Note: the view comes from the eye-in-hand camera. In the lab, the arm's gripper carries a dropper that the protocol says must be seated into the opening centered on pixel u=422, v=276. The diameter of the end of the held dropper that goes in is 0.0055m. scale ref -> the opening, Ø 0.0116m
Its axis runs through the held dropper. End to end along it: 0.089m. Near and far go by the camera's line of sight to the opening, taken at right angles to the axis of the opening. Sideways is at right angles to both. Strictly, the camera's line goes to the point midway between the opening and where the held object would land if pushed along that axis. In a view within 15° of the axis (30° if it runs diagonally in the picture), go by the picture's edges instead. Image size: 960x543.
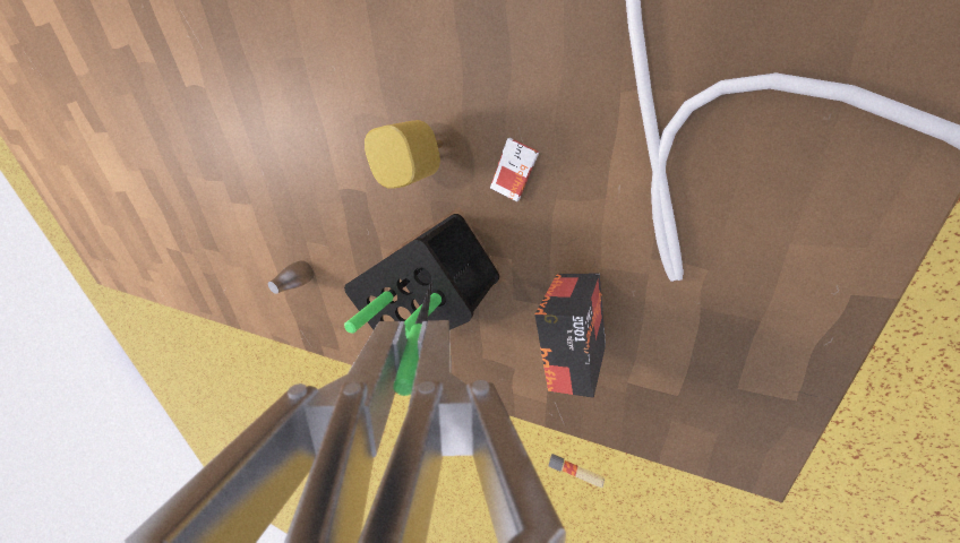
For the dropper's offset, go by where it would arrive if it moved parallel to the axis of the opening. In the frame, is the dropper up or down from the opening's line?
It's down from the line in the frame.
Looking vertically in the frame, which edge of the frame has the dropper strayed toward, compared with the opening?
The bottom edge
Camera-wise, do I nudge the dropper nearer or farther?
farther
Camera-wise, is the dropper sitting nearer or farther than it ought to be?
nearer
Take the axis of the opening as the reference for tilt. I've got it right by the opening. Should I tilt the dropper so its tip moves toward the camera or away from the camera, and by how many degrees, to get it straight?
Tip toward the camera, 18.2°
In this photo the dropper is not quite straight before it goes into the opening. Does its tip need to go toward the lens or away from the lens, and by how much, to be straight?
Toward the lens, 18.2°
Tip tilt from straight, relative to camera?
18.2° away from the camera.
